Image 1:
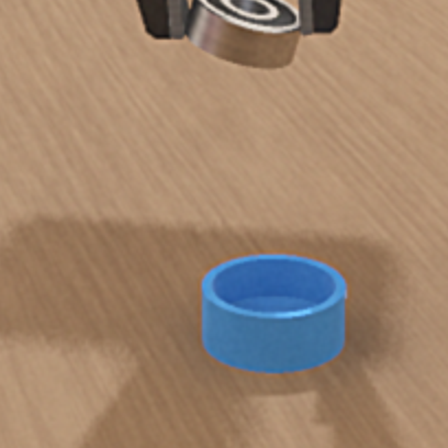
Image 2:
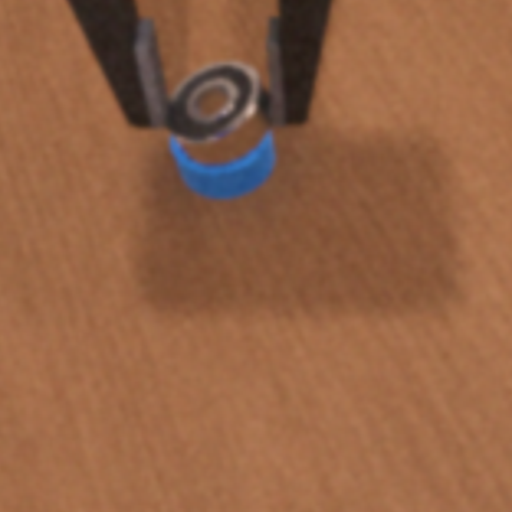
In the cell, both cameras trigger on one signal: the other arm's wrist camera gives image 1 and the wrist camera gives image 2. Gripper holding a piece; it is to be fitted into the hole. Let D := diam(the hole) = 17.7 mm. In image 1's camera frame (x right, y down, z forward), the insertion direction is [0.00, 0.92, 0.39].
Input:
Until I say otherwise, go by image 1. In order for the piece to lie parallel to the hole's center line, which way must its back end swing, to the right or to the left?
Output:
left
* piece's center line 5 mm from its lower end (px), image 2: (214, 104)
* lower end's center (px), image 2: (228, 123)
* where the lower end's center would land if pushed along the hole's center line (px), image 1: (238, 220)

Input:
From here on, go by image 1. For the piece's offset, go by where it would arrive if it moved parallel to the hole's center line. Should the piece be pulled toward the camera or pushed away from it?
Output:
pulled

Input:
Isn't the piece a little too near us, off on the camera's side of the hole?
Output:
No
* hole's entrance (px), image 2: (220, 134)
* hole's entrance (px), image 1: (273, 285)
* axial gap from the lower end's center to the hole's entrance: 28.6 mm
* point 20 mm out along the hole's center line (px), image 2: (201, 65)
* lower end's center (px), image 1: (238, 43)
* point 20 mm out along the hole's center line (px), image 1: (274, 155)
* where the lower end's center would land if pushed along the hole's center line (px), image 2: (253, 220)
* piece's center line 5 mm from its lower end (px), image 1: (247, 12)
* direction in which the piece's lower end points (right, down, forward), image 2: [0.33, 0.51, 0.79]
